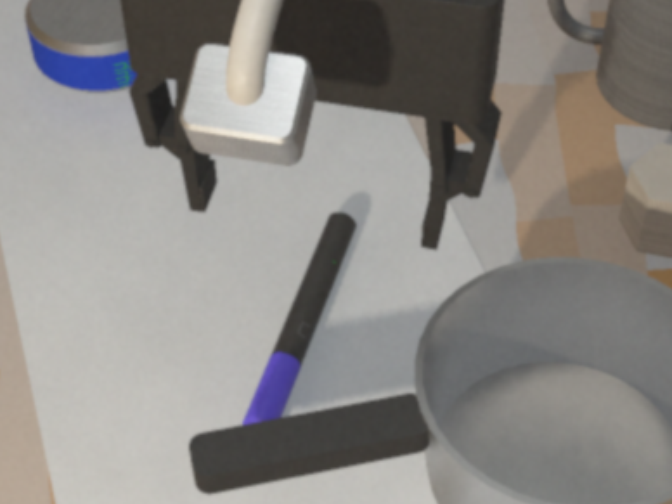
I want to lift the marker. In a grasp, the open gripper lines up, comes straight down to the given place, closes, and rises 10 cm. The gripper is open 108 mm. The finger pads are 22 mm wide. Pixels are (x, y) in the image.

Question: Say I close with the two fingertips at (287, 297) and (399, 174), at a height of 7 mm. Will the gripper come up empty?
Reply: Yes.
